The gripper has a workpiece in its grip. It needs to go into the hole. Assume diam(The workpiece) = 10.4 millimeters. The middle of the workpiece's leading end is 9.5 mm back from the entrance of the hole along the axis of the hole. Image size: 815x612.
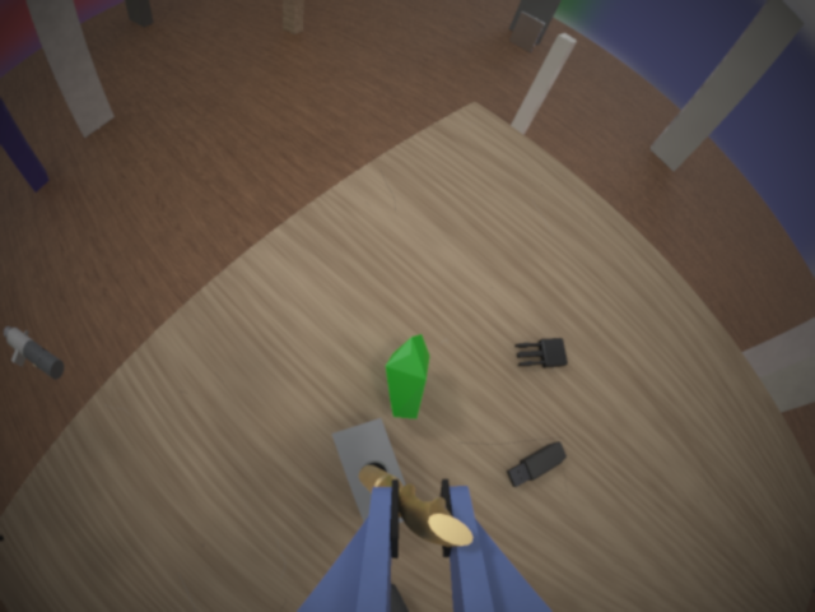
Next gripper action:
Tilt the workpiece's rear end 8.3° left, pivoting on its leading end. Shift the workpiece 3 mm right. Then push it straight in.
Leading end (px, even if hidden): (369, 475)
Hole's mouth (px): (375, 474)
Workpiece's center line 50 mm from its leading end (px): (389, 490)
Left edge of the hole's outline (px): (362, 474)
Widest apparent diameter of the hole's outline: 25 px
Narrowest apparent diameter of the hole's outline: 24 px
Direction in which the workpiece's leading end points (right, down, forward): [-0.24, 0.35, 0.91]
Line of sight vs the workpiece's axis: 9.8°
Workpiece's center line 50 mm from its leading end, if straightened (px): (368, 488)
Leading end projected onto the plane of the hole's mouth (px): (369, 474)
